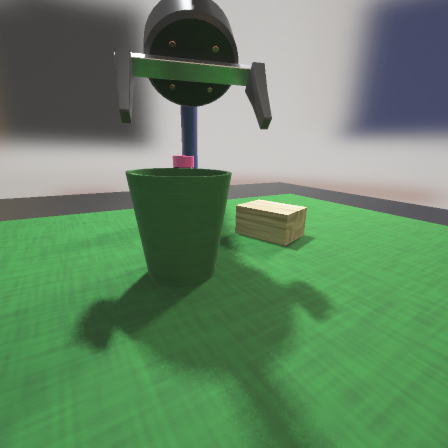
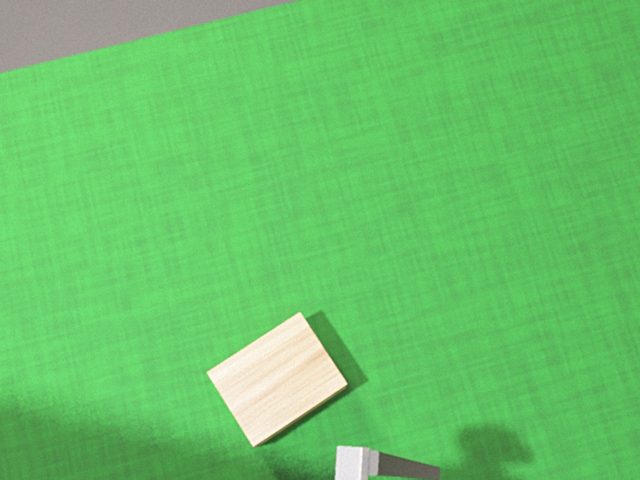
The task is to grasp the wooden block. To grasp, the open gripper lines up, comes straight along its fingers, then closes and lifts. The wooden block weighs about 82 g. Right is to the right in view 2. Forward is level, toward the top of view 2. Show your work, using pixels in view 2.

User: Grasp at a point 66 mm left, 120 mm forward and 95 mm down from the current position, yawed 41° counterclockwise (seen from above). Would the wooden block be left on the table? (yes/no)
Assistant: Open fingertips: (259, 301) and (348, 423)
Their height above the table: 27 mm
Way in: clear.
The fingers overlap it by 19 mm from their tips.
Width at the pads: 55 mm
Once gripped, the pads press on it head-on.
Weight: about 82 g
Center of mass: (278, 380)
The pads can hold that.
Answer: no
